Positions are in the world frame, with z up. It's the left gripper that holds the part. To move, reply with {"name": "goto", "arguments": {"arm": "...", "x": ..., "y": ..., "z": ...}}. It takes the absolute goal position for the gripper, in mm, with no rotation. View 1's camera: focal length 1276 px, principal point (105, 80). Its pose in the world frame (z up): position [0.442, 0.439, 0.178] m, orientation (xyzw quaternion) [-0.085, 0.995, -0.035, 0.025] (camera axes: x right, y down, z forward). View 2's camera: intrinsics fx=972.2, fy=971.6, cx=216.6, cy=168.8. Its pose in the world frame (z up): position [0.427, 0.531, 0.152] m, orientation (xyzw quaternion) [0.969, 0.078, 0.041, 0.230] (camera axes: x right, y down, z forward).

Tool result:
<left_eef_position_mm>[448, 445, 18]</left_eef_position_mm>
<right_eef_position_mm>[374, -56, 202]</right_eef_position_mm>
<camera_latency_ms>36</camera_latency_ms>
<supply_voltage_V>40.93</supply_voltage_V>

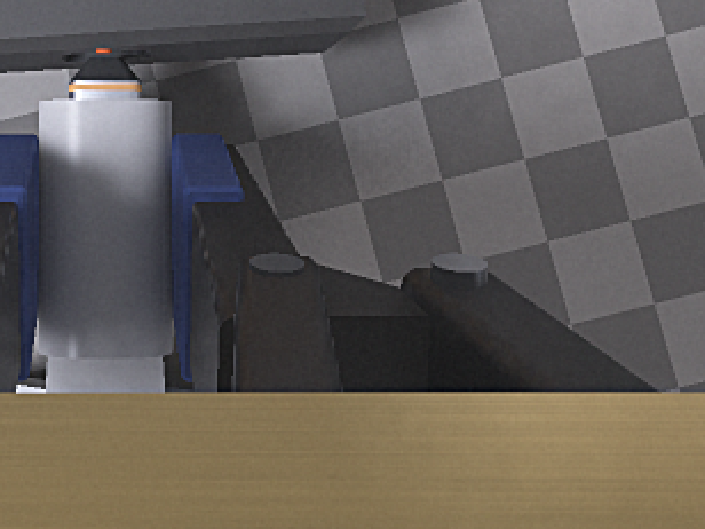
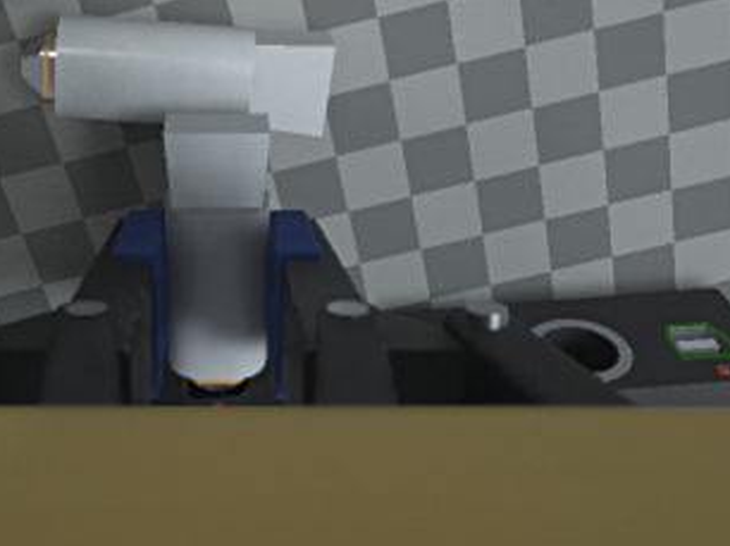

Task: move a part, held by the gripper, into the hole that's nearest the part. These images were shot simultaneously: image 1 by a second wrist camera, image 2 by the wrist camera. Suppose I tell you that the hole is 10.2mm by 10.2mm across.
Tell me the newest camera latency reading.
36 ms

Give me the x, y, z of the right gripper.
[374, -56, 202]

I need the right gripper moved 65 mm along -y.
{"name": "goto", "arguments": {"arm": "right", "x": 374, "y": -121, "z": 202}}
